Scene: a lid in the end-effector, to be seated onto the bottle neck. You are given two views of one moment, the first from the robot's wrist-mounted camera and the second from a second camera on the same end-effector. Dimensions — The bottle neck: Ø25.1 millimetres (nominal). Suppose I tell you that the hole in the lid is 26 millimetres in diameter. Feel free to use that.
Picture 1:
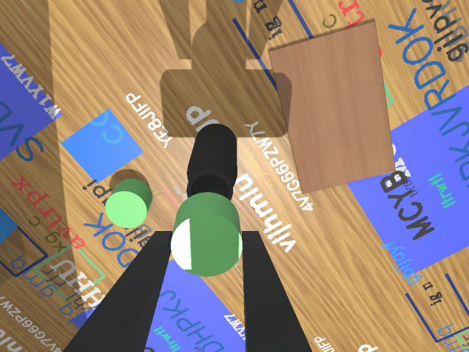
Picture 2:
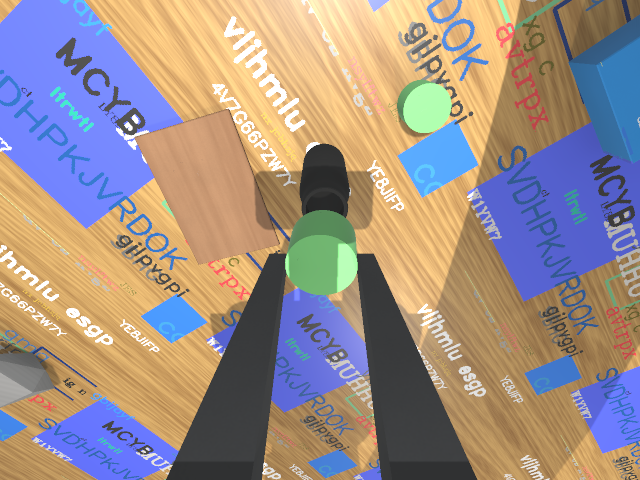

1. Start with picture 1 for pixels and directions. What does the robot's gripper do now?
Tilt the lid's tail end 2 degrees to the left and 2 degrees further from the camera, pivoting on its leading end. Shift the lid 0.08 cm to the left and 0.07 cm further from the camera. Then guide it straight on.
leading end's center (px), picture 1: [207, 221]
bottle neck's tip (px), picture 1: [209, 192]
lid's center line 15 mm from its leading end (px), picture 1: [207, 237]
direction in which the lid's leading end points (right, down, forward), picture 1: [-0.04, -0.36, 0.93]
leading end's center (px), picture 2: [323, 238]
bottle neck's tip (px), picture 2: [324, 209]
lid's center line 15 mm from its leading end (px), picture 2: [322, 256]
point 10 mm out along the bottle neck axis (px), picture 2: [325, 217]
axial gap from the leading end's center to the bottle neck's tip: 3.30 cm
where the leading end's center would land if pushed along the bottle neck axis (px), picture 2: [323, 210]
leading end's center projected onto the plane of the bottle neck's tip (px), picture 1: [211, 191]
